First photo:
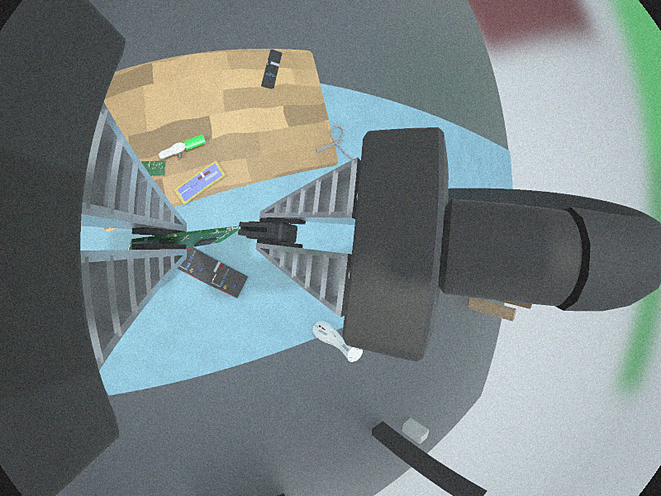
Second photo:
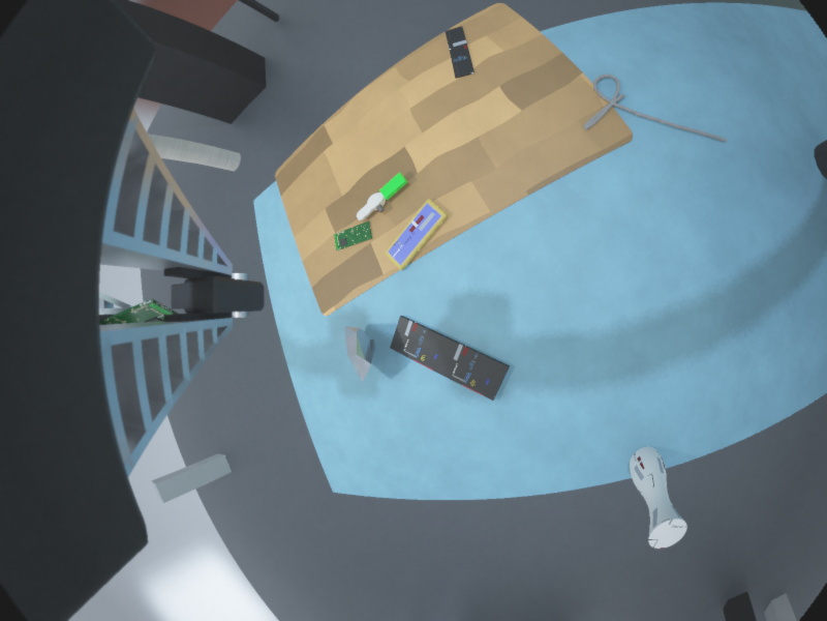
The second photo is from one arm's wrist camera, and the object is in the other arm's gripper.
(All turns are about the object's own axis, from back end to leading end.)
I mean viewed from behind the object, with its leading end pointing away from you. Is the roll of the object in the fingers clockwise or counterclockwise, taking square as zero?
counterclockwise

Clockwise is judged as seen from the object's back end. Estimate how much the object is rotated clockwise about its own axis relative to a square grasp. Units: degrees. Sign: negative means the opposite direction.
-17

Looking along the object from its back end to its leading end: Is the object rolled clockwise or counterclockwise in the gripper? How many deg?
counterclockwise, 17 degrees

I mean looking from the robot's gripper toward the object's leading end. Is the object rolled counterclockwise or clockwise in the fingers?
counterclockwise
